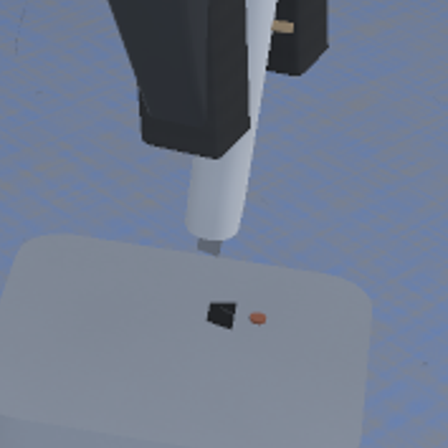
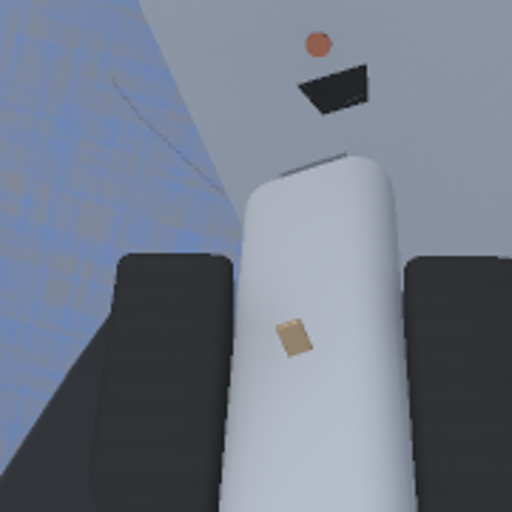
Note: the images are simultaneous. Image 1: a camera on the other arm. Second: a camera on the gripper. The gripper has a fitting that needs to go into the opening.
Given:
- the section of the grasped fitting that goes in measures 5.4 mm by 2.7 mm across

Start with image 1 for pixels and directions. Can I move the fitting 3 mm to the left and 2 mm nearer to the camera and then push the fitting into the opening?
No. That move goes the wrong way. Swing the fitting's rear end 6° further from the camera, pivoting on its tip. Shift the fitting 3 mm to the right and 2 mm nearer to the camera. Then push it straight in.
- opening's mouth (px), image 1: (221, 314)
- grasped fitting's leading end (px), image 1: (210, 242)
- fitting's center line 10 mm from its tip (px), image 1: (220, 171)
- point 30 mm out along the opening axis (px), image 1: (257, 84)
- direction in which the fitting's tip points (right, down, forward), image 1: [-0.04, 0.65, 0.76]
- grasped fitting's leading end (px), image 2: (319, 176)
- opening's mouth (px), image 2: (338, 91)
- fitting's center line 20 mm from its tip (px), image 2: (318, 313)
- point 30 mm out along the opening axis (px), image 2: (296, 296)
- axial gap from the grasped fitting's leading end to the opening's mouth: 9 mm
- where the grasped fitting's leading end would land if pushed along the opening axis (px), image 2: (330, 124)
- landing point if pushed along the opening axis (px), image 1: (201, 302)
